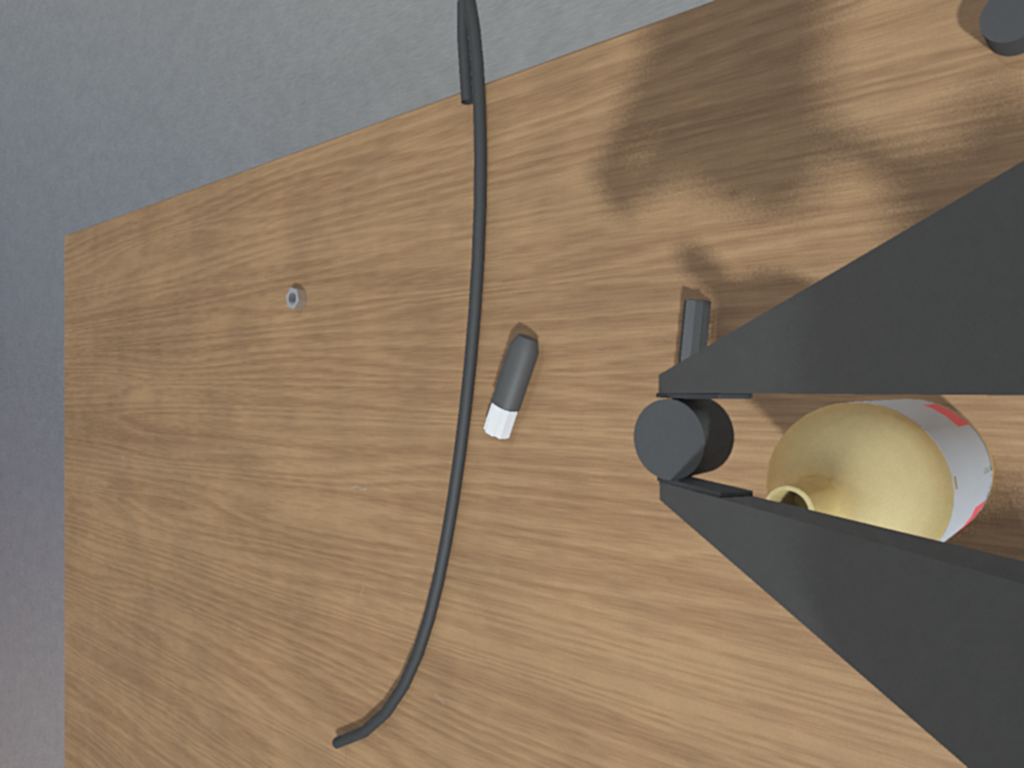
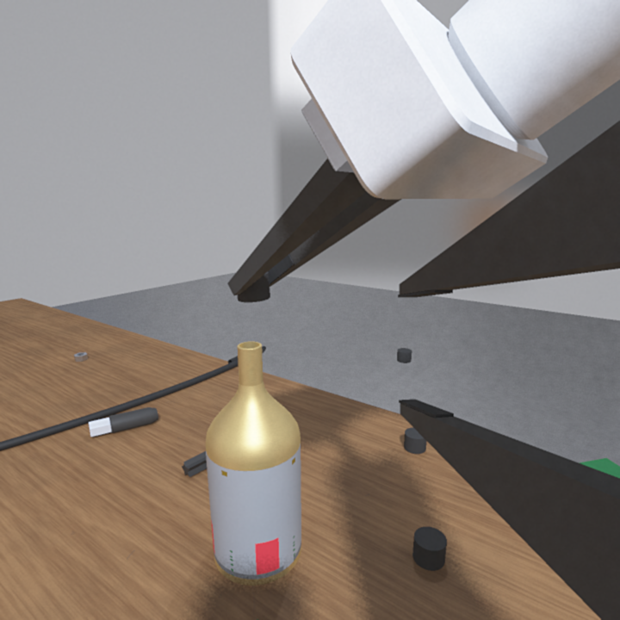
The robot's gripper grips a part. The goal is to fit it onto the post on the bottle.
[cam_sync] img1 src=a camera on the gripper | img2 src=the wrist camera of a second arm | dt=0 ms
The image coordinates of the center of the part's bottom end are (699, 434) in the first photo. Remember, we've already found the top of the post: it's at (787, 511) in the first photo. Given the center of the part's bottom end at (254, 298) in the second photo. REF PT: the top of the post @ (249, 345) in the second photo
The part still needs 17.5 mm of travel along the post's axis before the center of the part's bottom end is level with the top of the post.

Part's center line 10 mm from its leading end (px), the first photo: (675, 438)
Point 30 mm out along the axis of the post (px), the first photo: (731, 530)
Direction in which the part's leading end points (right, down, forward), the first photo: [0.69, -0.03, 0.73]
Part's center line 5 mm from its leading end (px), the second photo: (253, 289)
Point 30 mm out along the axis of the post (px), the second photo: (246, 282)
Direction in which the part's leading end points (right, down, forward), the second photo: [0.06, 0.96, 0.27]
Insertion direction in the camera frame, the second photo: [0.00, 0.96, 0.27]
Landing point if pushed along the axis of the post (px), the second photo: (255, 331)
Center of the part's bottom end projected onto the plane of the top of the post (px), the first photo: (733, 430)
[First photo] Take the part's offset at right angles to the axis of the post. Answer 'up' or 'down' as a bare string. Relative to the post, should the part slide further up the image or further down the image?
down
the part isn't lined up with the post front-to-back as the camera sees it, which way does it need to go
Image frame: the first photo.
forward, toward the camera
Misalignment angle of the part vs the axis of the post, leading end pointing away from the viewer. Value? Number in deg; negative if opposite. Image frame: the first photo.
-3
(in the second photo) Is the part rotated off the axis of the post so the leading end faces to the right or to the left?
Right
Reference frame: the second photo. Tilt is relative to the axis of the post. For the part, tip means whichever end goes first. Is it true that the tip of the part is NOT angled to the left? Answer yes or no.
yes
